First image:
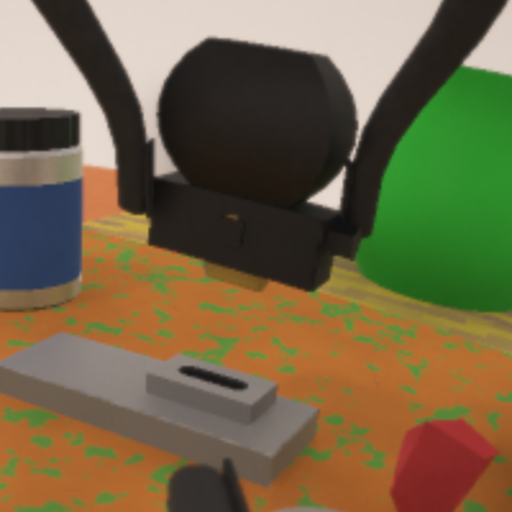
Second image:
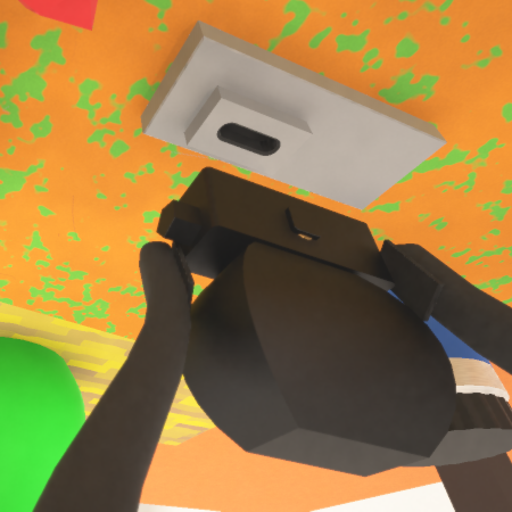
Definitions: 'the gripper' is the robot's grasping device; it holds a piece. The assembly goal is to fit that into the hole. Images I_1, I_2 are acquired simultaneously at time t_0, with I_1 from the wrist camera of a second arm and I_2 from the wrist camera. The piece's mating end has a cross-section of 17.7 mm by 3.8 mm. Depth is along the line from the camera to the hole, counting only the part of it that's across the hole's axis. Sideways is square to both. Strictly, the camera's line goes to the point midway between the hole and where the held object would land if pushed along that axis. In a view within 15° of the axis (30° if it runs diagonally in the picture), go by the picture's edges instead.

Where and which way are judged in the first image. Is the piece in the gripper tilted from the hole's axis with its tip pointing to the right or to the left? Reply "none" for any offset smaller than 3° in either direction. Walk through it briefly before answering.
Tip at [234, 282]
50 mm back along its center line: [263, 83]
If it were straight, that would be at [249, 81]
The difference has a component of 13.8 px to the right
At about 4.33 px/mm, that's 13.8 / 4.33 = 3.2 mm
Its back end leans asin(3.2 / 50) = 4° that way, so its tip points to the left
Answer: left
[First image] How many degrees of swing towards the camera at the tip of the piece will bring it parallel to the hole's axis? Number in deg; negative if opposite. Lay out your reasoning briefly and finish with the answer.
If it were straight, the piece would be seen about 73° from end-on
It's seen about 71° from end-on
Its back end leans 73 - 71 = 2° nearer to the camera, so its tip points further from the camera
Answer: 2
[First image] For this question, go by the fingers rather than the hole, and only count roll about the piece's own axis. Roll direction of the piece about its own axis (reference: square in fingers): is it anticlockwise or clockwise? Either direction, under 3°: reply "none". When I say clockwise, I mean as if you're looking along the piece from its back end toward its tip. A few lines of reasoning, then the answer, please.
Across its tip, its midline runs from [207, 274] to [261, 291]
Square in the fingers, that would run from [204, 277] to [264, 288]
So it's rolled about 20° clockwise
Answer: clockwise
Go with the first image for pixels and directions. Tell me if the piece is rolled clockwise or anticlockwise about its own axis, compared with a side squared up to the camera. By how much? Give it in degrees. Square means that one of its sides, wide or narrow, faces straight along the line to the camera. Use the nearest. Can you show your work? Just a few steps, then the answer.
Across its tip, its midline runs from [207, 274] to [261, 291]
Square to the camera, that would run from [204, 277] to [264, 288]
So it's rolled about 21° clockwise
Answer: clockwise, 21°
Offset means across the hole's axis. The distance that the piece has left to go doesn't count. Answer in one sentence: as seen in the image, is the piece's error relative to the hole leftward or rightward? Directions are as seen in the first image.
Its error is rightward.
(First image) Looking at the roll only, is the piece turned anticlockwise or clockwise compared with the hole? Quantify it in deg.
anticlockwise, 2°
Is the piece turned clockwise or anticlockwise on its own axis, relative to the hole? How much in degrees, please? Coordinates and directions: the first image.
anticlockwise, 2°
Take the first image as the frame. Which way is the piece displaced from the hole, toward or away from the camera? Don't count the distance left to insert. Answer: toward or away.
toward
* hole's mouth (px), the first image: [212, 377]
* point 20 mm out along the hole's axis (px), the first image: [219, 307]
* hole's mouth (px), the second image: [249, 139]
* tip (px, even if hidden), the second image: [265, 200]
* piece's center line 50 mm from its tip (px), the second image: [320, 399]
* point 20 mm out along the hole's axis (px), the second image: [266, 187]
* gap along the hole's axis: 28.1 mm
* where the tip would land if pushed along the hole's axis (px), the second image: [241, 129]
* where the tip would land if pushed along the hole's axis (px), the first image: [223, 384]
